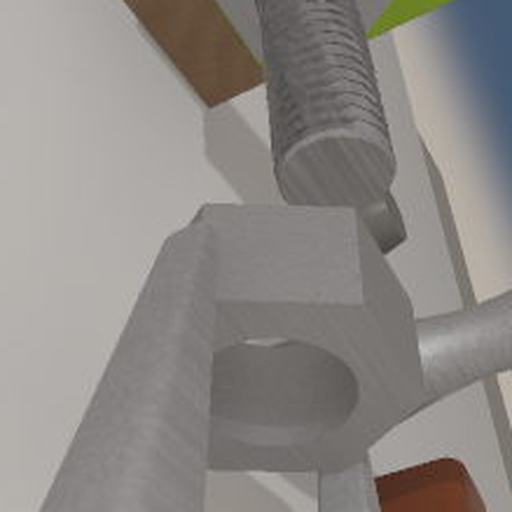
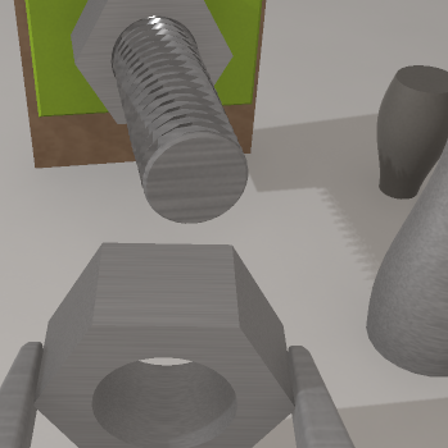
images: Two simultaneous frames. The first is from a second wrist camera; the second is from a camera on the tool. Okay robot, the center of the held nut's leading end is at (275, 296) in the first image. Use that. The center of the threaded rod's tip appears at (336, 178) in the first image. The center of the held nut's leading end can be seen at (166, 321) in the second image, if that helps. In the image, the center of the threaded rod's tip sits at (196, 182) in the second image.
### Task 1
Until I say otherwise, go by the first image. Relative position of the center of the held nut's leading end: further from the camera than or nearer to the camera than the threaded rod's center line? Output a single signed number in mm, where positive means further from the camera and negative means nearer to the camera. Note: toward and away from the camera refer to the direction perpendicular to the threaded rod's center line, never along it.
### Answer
-5.9
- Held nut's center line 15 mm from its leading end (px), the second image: (164, 395)
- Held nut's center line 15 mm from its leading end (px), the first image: (274, 382)
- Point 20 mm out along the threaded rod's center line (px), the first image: (352, 275)

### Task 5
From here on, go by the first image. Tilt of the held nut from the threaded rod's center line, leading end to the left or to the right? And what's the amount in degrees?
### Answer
Right, 4 degrees

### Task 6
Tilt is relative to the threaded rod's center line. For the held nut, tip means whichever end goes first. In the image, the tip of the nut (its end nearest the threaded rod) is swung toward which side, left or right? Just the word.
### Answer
right
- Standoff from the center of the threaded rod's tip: 26.5 mm

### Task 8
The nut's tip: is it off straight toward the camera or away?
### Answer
Away, by 9°.

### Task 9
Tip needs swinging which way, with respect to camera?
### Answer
Toward the camera.
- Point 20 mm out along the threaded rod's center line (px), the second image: (220, 251)
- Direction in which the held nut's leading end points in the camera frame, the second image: [0.00, -0.67, 0.75]
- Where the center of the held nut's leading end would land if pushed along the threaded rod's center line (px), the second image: (144, 223)

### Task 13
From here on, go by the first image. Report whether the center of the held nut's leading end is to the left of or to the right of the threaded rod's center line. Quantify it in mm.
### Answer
Left, 11.1 mm

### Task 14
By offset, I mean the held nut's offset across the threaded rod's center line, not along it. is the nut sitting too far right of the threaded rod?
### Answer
no
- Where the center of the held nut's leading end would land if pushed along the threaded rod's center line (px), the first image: (263, 161)

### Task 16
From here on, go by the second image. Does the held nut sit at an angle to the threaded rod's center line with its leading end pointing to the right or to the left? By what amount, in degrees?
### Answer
Right, 9 degrees

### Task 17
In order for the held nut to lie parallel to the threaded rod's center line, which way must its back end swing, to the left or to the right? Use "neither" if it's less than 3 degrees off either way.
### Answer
Right
